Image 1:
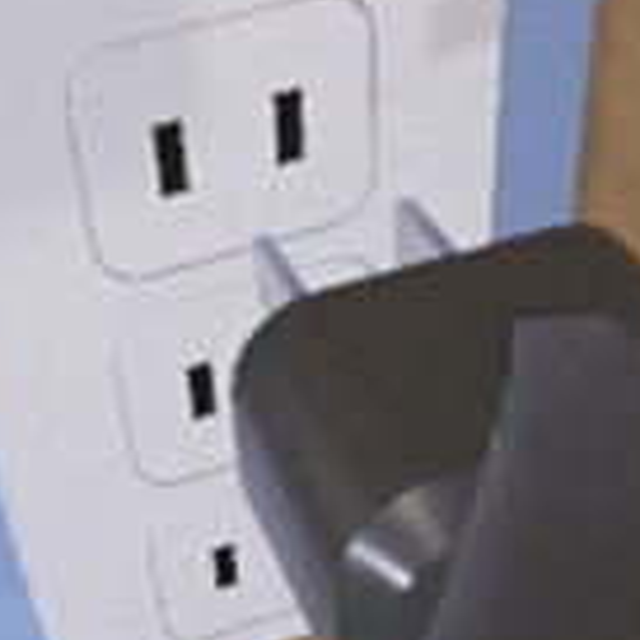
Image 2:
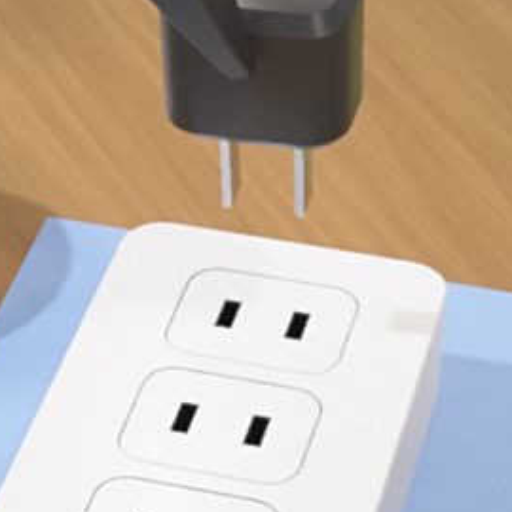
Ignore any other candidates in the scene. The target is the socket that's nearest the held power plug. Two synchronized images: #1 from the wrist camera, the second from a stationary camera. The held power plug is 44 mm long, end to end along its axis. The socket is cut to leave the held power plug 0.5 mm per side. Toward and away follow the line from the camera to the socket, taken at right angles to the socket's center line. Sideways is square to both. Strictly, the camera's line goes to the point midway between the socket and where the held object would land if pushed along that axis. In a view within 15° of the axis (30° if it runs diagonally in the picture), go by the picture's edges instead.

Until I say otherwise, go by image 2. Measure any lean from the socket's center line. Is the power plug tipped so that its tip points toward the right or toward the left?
Its tip points toward the right.
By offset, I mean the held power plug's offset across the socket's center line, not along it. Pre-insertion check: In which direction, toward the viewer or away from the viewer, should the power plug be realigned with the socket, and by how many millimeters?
Toward the viewer, 1.3 mm
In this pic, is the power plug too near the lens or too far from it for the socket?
Too far
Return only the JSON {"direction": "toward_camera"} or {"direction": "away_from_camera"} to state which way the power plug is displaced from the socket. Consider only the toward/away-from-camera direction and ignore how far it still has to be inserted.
{"direction": "away_from_camera"}
